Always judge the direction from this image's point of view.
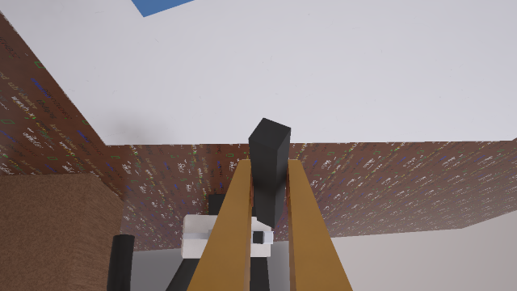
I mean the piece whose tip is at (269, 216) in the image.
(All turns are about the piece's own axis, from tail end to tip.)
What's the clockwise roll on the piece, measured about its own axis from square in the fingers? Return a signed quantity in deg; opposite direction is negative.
27
